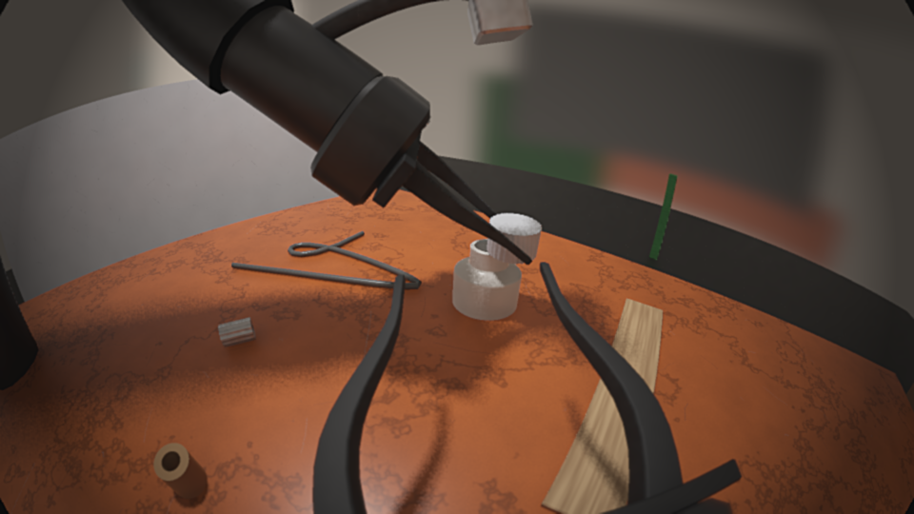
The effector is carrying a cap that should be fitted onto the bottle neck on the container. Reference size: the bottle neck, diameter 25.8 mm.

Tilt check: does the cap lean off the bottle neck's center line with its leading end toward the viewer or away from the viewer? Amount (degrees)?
away, 5 deg
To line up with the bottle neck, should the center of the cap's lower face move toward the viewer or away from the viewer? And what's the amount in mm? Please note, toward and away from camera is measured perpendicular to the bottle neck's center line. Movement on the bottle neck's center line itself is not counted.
away, 7.2 mm
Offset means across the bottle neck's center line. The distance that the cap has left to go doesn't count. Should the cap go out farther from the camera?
Yes
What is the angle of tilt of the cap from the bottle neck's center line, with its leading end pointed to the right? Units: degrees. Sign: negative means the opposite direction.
-1
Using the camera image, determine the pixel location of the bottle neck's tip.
(490, 246)
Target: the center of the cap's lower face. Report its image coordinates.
(511, 250)
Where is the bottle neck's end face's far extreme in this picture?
(491, 239)
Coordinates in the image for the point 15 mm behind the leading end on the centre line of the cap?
(515, 229)
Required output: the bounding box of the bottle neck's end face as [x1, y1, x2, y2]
[471, 239, 509, 254]
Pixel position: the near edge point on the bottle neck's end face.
(489, 253)
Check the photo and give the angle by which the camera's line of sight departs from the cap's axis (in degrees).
62 deg
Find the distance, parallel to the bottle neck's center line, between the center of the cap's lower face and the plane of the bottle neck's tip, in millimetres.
1.6 mm
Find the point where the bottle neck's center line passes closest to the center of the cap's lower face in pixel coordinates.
(490, 243)
